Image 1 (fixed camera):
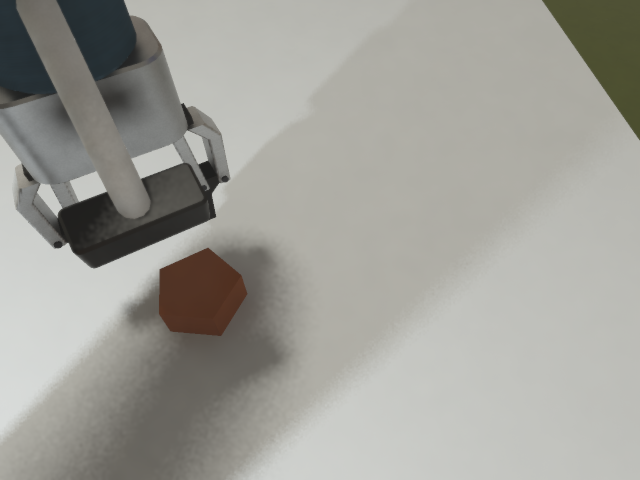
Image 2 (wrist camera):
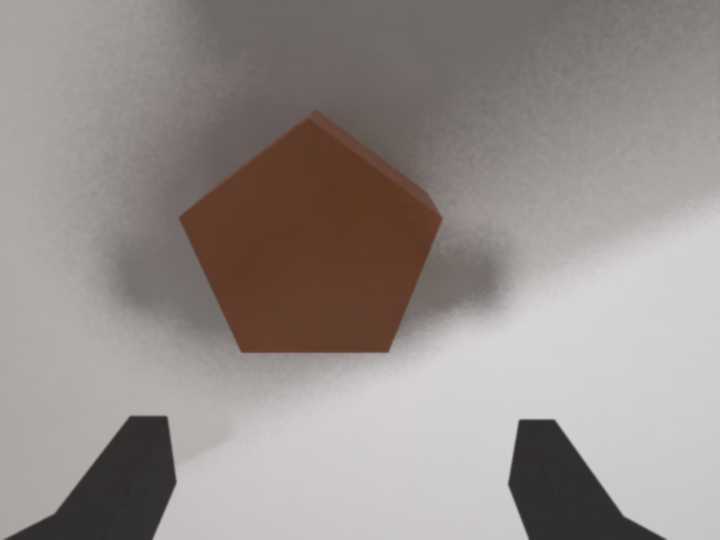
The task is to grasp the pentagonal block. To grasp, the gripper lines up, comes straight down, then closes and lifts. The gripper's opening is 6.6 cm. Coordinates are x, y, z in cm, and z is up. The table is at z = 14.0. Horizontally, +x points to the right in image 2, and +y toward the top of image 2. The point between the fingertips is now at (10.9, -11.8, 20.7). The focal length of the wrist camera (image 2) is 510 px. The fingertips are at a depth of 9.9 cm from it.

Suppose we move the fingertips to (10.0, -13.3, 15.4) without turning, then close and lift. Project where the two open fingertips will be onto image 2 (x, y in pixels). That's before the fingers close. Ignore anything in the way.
(207, 366) and (426, 369)

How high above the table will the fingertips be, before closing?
1.4 cm

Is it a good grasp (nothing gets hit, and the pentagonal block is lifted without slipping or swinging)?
No
